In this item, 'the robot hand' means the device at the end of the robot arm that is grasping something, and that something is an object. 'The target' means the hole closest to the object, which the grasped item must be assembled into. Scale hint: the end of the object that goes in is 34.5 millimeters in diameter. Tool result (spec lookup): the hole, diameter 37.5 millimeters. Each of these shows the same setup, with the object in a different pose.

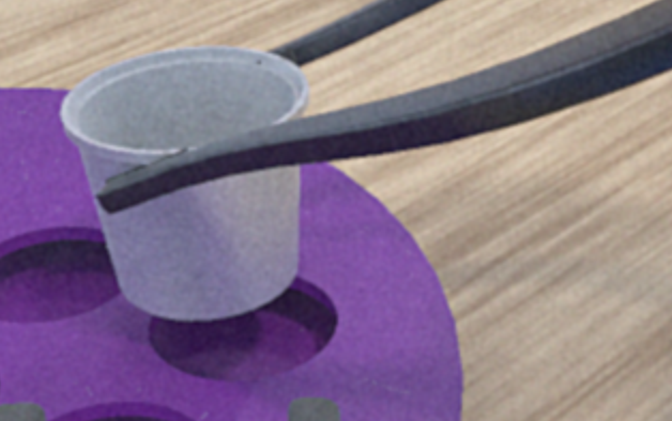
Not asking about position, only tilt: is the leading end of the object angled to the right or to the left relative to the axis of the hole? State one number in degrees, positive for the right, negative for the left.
1
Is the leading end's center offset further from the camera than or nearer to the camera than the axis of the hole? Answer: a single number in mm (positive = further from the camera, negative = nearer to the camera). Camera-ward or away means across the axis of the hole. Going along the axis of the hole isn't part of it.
2.6
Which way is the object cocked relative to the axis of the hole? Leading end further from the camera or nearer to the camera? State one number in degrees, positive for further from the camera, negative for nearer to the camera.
0
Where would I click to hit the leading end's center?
[208, 268]
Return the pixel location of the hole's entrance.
[242, 321]

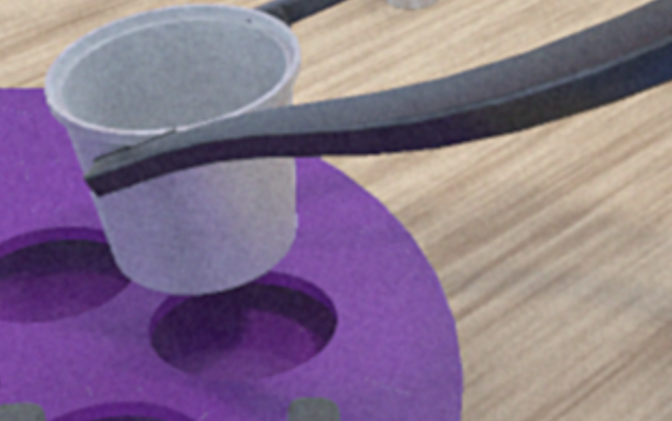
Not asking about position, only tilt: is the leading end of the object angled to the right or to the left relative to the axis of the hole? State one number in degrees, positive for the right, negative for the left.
3
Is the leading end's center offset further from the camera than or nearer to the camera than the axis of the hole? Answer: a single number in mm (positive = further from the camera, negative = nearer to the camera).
1.7
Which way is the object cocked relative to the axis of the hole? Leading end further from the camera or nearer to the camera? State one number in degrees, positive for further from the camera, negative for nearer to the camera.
5
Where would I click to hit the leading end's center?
[204, 235]
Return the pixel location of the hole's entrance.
[242, 321]

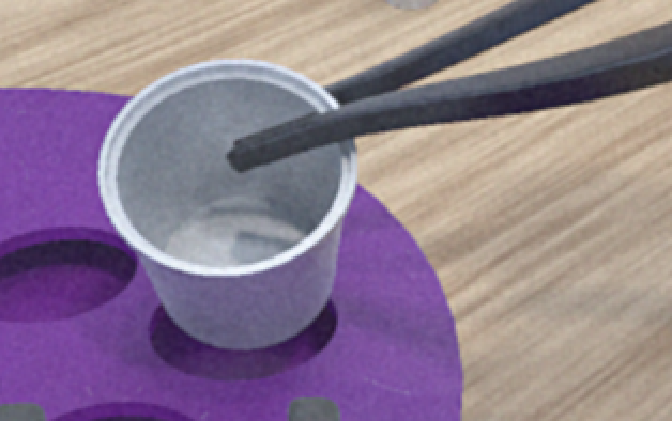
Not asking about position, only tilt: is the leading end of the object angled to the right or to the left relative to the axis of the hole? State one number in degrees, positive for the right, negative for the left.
2
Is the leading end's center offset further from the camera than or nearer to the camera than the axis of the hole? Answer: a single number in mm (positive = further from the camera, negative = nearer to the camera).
2.9
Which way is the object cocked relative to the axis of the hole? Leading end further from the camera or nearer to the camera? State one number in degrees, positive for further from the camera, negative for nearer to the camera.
27
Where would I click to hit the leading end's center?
[245, 269]
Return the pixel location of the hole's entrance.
[242, 321]

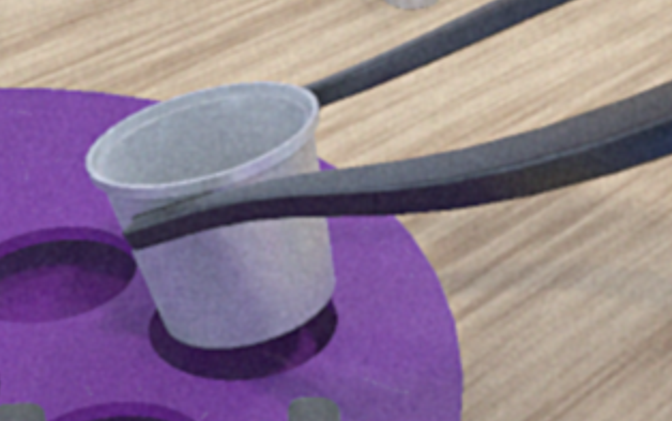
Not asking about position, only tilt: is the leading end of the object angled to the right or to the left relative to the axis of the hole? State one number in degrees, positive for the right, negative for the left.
9
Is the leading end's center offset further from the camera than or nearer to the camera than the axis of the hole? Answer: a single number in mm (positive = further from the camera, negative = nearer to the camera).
3.1
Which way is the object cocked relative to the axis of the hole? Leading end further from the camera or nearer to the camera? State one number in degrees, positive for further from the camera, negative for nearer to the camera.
-5
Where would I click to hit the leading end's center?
[249, 297]
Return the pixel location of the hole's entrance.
[242, 321]

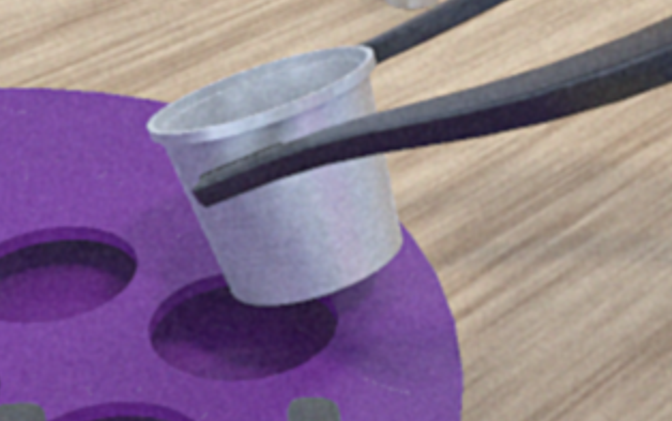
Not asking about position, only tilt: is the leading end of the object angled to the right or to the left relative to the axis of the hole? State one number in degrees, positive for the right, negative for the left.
14
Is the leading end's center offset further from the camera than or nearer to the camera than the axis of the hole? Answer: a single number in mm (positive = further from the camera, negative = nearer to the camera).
4.7
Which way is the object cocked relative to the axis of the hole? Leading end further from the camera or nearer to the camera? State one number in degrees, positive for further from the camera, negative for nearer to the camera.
-13
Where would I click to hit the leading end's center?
[316, 263]
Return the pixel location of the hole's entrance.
[242, 321]

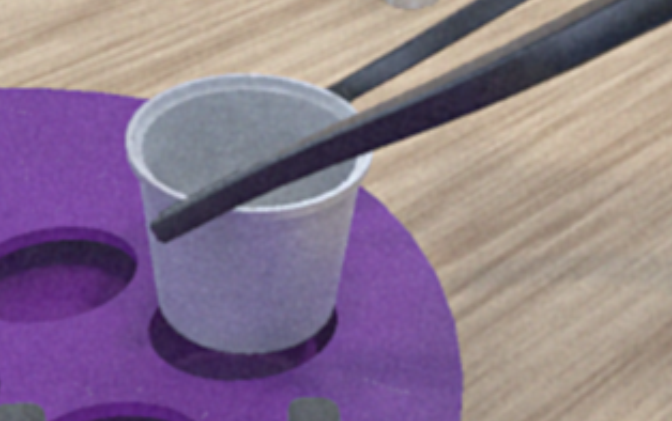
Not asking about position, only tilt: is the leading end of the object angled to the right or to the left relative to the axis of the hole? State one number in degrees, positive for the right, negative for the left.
-5
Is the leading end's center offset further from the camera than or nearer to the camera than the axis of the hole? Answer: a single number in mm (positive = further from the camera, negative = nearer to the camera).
2.5
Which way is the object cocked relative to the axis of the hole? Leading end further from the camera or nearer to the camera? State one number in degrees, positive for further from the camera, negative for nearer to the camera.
7
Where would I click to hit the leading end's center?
[246, 292]
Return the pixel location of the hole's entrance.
[242, 321]
